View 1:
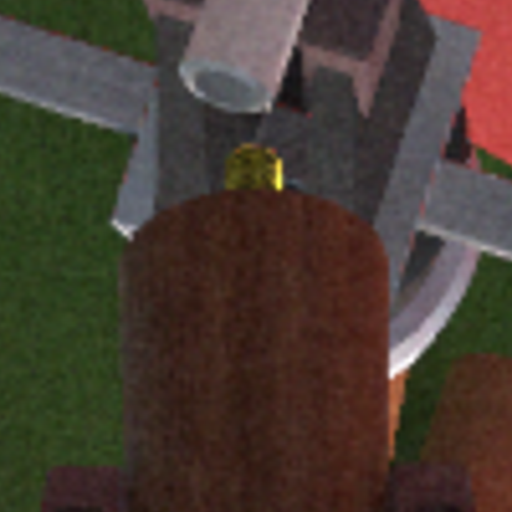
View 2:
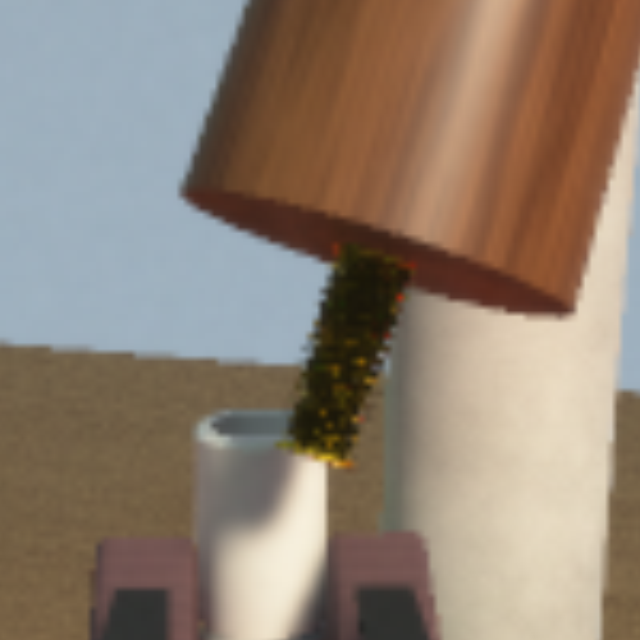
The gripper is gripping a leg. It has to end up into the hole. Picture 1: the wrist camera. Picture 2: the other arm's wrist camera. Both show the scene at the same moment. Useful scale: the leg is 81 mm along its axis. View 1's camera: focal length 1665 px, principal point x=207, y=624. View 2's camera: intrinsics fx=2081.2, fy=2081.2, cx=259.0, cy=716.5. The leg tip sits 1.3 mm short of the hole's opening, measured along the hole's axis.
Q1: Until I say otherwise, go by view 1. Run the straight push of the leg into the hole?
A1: No. Swing the leg's back end 16 deg left and 20 deg farther from the camera, pivoting on its tip. Shift the leg 5.1 mm left and 11.9 mm closer to the camera. Then guide it straight in.
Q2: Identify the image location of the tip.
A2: x=252, y=162
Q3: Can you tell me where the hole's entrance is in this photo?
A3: x=225, y=89
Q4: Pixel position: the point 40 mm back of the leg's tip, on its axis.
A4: x=256, y=498
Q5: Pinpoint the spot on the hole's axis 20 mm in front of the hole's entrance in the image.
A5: x=158, y=276
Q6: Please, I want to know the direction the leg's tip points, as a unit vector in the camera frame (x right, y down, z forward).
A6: [0.00, -0.92, 0.40]
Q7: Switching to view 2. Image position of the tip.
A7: x=314, y=458
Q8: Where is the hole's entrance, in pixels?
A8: x=259, y=425
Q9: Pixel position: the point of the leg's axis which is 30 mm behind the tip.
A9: x=447, y=24
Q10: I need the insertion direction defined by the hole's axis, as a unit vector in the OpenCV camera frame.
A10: [0.01, 0.91, 0.42]
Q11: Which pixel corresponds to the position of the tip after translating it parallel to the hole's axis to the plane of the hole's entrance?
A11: x=314, y=476
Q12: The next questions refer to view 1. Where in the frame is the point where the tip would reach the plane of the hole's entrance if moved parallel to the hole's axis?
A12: x=256, y=151
